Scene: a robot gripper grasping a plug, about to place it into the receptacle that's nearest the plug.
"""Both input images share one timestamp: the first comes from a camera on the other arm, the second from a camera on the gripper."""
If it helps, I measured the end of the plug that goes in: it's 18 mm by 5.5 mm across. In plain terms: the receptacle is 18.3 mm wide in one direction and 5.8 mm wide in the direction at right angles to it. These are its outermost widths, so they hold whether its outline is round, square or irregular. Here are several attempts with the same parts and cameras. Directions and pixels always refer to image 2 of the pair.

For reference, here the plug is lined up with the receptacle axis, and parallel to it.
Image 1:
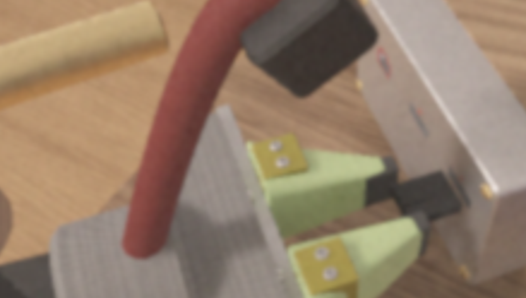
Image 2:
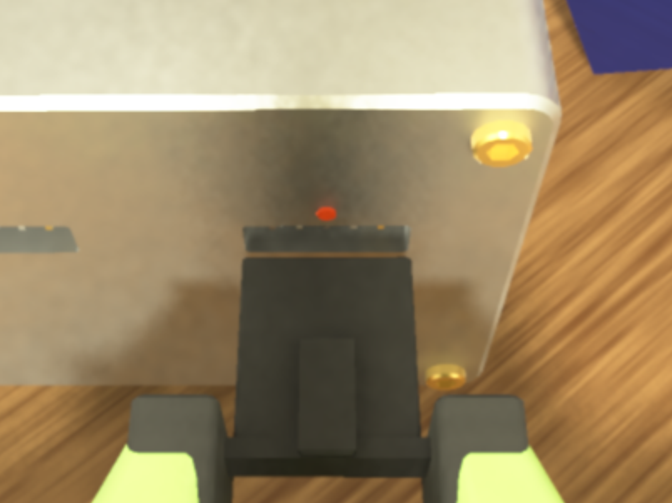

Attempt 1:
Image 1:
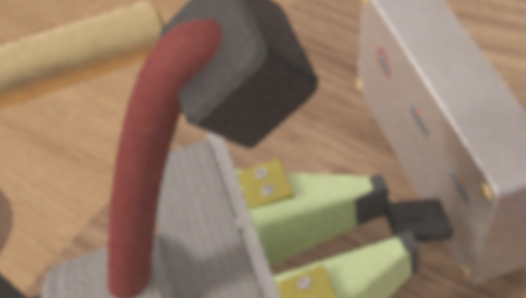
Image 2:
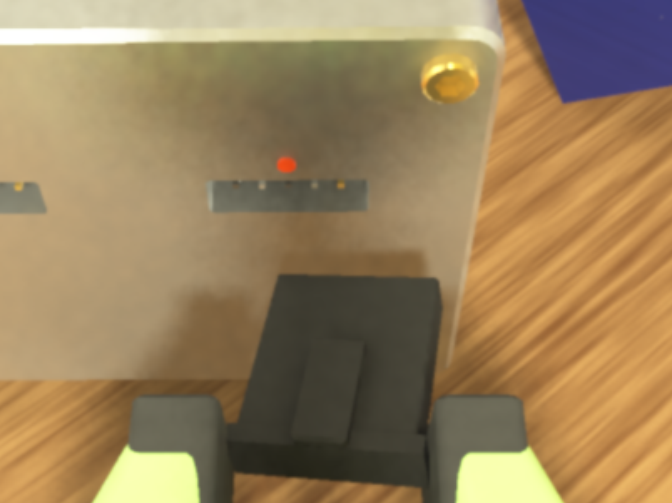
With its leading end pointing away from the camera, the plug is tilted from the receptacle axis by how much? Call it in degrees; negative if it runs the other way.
+5.7
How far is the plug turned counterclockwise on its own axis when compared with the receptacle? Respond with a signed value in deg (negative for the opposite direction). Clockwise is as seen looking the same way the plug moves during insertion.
+10.1
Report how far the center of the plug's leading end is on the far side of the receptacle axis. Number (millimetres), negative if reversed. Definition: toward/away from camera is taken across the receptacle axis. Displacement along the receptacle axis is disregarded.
+5
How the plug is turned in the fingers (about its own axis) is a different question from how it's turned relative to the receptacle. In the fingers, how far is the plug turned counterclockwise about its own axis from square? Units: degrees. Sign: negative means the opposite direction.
+9.6
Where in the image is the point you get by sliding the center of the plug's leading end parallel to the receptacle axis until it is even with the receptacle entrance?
(357, 222)
